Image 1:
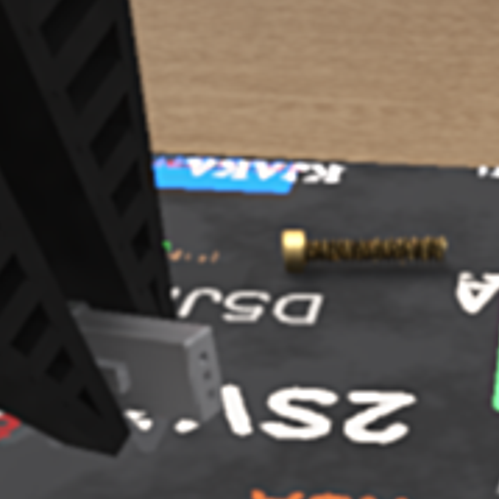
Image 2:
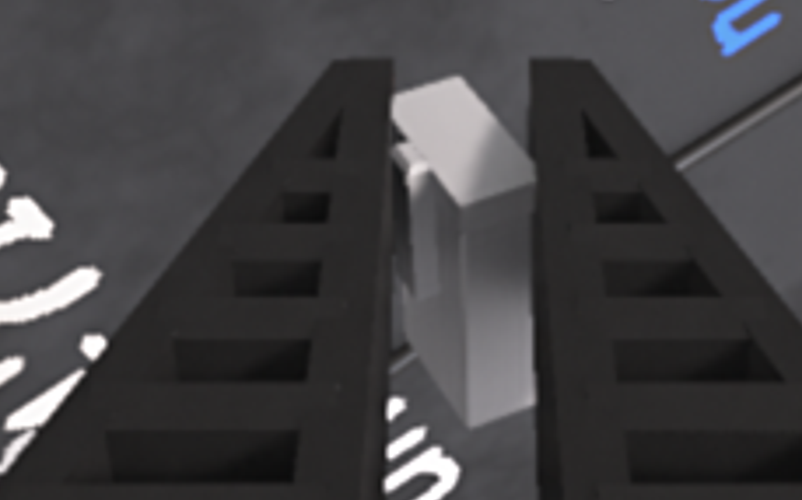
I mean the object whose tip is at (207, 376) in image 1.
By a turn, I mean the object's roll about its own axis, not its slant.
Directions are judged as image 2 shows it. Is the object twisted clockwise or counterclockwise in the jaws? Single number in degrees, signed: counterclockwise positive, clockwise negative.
26
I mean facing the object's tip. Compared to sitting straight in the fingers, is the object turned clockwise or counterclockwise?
clockwise
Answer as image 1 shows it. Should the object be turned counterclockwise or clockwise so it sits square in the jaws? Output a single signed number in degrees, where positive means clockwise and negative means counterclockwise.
-26
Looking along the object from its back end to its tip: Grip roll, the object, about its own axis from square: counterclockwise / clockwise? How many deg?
counterclockwise, 26°
